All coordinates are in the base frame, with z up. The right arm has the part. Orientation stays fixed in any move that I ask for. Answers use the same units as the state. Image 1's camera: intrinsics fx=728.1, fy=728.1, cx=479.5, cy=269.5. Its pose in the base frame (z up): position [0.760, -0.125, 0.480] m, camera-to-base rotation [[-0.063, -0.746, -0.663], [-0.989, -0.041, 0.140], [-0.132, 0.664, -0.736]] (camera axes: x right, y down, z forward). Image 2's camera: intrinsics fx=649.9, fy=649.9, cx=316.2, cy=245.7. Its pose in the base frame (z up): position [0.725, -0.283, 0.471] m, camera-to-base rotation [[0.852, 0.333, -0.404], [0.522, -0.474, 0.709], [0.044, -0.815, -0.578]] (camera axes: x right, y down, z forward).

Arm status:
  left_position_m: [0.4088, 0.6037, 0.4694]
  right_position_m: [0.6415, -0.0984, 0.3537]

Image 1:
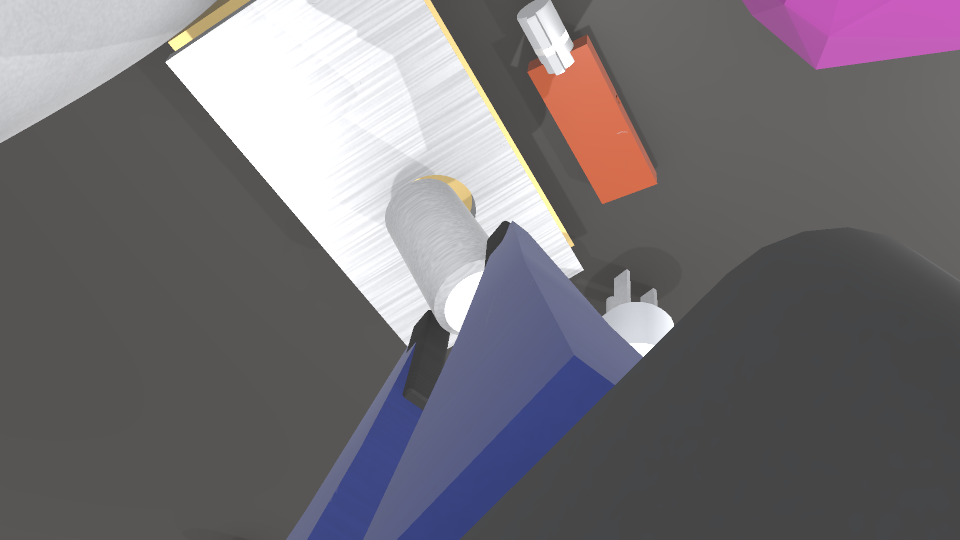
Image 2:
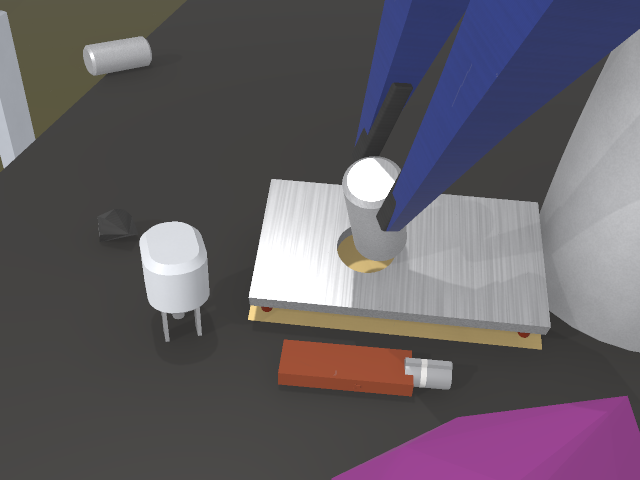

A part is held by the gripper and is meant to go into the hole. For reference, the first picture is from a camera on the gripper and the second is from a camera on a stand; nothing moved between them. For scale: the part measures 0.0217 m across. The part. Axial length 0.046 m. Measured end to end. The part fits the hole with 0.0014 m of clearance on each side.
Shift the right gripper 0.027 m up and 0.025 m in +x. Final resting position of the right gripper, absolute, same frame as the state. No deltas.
[0.6665, -0.0984, 0.3807]
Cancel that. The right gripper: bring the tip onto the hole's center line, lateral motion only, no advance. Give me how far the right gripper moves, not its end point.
[-0.0040, -0.0039, -0.0007]
